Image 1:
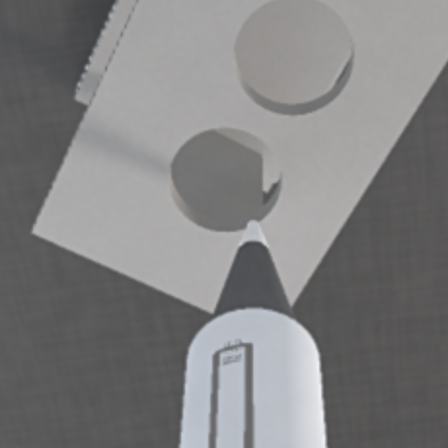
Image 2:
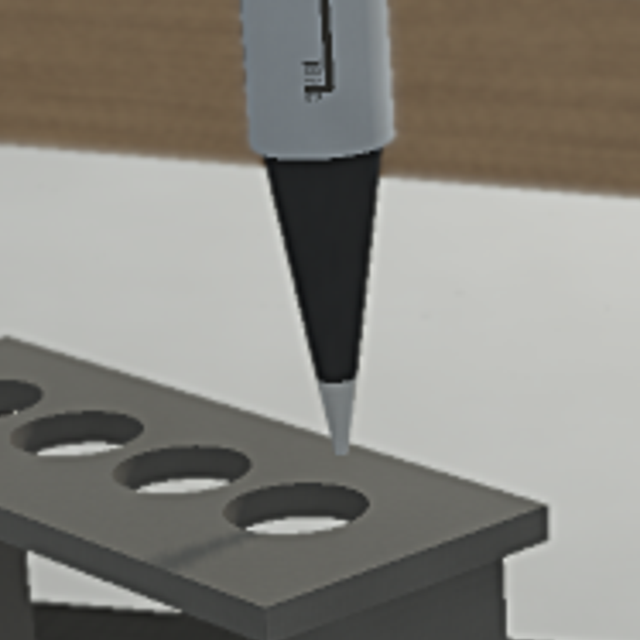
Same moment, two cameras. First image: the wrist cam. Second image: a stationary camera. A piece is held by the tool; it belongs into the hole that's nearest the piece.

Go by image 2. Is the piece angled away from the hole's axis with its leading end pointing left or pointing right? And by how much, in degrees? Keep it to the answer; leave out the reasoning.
0°
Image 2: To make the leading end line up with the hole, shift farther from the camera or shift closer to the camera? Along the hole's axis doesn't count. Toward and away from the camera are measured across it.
closer
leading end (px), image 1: (253, 225)
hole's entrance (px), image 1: (225, 181)
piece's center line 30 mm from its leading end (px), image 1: (253, 381)
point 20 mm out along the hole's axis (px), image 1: (221, 270)
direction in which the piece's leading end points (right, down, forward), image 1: [0.00, -0.60, 0.80]
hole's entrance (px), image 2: (295, 507)
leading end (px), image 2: (341, 452)
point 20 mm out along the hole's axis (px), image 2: (280, 283)
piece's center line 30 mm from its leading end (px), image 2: (319, 110)
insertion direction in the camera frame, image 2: [0.10, 0.94, 0.33]
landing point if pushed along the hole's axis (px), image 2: (344, 498)
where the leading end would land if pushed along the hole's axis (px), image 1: (253, 208)
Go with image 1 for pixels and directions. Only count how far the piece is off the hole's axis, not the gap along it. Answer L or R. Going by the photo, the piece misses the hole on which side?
R
